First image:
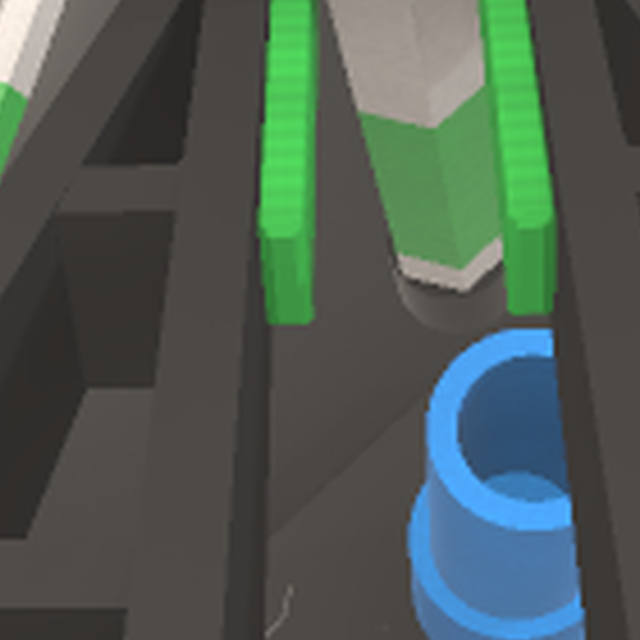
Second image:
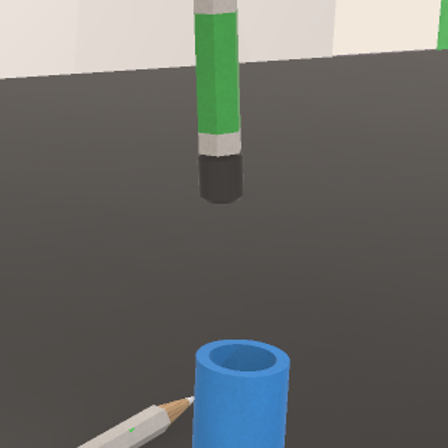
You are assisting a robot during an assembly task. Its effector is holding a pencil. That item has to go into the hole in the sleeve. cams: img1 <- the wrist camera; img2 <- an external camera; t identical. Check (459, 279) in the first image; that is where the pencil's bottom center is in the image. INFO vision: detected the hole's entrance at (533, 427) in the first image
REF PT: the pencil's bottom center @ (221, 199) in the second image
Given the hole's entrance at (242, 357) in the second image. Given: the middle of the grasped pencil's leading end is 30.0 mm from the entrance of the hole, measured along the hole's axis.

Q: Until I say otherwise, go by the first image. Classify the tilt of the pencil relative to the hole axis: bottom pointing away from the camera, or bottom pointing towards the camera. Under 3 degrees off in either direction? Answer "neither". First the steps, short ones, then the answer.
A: If it were straight, the pencil would be seen about 20° from end-on
It's seen about 20° from end-on
Its upper end leans 20 - 20 = 0°
Answer: neither
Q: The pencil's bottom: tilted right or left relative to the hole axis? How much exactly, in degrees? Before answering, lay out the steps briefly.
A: Bottom at (459, 279)
30 mm back along its center line: (423, 100)
If it were straight, that would be at (464, 94)
The difference has a component of 40.0 px left
At about 17.87 px/mm, that's 40.0 / 17.87 = 2.2 mm
Its upper end leans asin(2.2 / 30) = 4° that way, so its bottom points right
Answer: 4 degrees right
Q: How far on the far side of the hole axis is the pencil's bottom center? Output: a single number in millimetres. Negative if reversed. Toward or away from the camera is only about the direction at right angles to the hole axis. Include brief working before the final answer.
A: The first image: bottom at (459, 279), hole at (533, 427)
The second image: bottom at (221, 199), hole at (242, 357)
Let g be the gap along the axis, d the offset away from the first image's camera, and s the offset to the right in the first image
s ≈ -6.6 mm
In the first image it looks 9.4 mm out along the axis: 0.28 g + 0.96 d + 0.07 s = 9.4
In the second image it looks 29.1 mm out along the axis: 0.92 g + 0.37 d - 0.15 s = 29.1
Solving: g = 29.9 mm, d = 1.5 mm
Answer: +1.5
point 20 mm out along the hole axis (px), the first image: (545, 353)
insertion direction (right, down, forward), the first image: [0.00, 0.53, 0.85]
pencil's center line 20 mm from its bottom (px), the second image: (218, 94)
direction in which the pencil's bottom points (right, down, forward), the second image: [0.07, 0.96, 0.26]
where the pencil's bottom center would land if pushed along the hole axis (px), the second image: (214, 347)
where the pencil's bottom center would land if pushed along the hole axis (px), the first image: (456, 403)
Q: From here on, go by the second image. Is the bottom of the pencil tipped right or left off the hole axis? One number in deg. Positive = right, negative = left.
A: +4
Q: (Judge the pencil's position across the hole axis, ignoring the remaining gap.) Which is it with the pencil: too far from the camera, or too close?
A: Too far from the camera, 4.0 mm.
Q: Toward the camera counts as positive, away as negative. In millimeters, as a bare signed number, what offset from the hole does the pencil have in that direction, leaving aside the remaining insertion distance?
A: -4.0
